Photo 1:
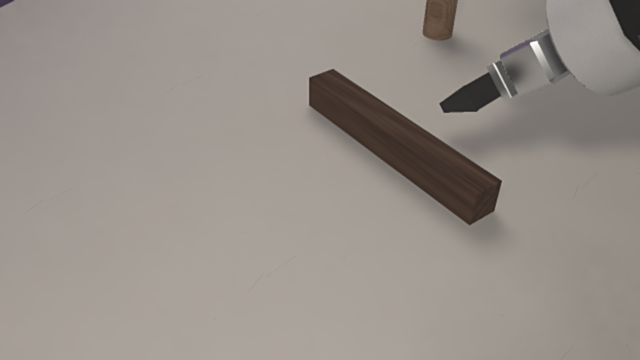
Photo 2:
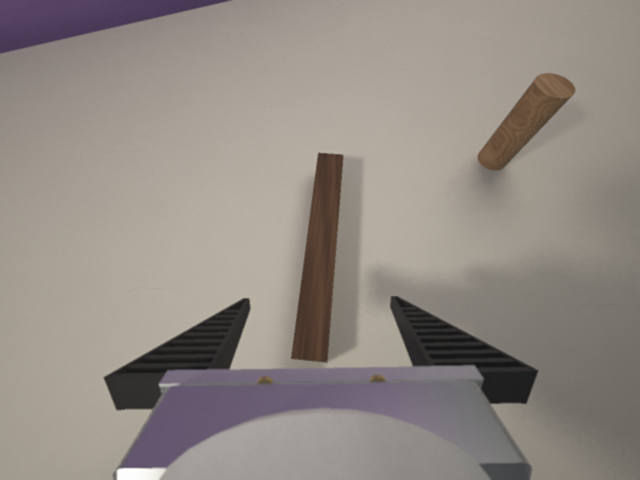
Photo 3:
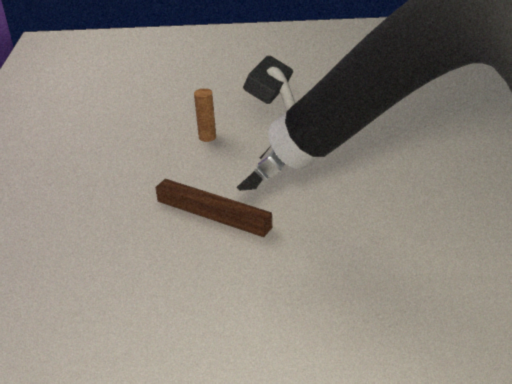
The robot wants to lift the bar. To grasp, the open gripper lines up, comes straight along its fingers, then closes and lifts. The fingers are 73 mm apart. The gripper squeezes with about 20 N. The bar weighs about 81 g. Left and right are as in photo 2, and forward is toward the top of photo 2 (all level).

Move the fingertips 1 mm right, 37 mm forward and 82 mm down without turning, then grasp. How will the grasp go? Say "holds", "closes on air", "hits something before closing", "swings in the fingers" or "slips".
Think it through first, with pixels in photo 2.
Open fingertips: [279, 279] and [364, 278]
Their height above the table: 9 mm
Way in: clear.
The fingers overlap it by 29 mm from their tips.
Width at the pads: 27 mm
Once gripped, the pads press on it head-on.
Weight: about 81 g
Center of mass: [321, 245]
The pads can hold that.
Answer: holds
